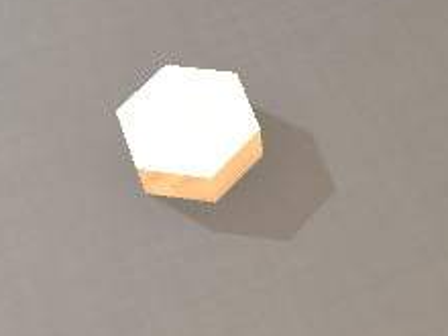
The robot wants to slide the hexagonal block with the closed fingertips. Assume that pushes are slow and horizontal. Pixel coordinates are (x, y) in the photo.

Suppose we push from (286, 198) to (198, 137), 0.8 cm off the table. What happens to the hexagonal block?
It slides along with almost no turn.
